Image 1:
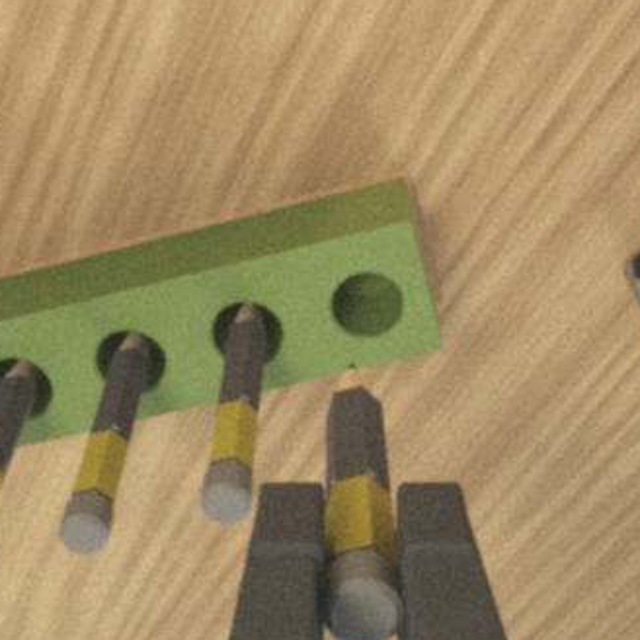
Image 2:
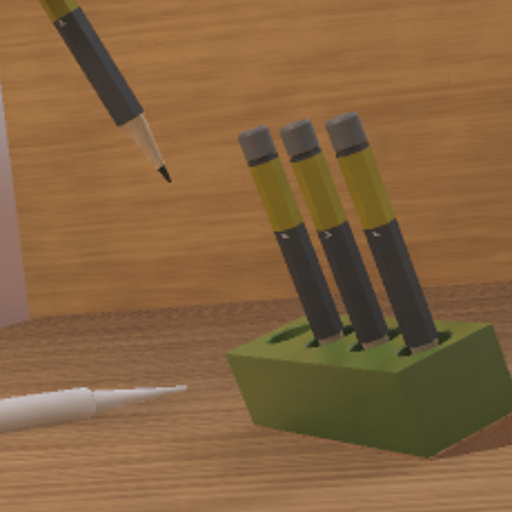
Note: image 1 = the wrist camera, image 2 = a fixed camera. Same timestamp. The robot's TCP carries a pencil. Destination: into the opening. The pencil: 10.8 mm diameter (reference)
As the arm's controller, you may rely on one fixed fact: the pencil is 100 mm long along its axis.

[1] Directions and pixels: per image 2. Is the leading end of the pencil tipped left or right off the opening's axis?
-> right
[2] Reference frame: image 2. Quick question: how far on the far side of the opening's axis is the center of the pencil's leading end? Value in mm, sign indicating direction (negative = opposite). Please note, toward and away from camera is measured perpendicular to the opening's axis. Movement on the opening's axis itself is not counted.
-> -7.1
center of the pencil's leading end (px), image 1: (351, 365)
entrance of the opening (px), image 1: (367, 306)
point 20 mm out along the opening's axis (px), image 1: (368, 344)
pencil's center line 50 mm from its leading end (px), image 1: (356, 465)
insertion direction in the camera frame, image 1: [0.01, -0.55, 0.84]
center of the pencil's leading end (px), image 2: (170, 182)
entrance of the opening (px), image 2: (290, 333)
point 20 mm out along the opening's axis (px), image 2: (270, 282)
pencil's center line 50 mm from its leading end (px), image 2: (90, 54)
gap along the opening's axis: 66.2 mm
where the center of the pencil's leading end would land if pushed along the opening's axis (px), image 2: (240, 356)
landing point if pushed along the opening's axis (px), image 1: (350, 231)
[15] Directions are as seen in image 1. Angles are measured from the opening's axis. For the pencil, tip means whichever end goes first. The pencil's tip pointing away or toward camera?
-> away
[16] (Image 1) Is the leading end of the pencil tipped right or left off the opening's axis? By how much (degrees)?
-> left, 1°
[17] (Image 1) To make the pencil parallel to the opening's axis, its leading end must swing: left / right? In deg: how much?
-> right, 1°
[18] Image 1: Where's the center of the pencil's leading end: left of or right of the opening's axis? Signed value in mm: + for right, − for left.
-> -3.8
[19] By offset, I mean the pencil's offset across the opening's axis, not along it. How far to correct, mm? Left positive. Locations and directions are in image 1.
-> -3.8 mm
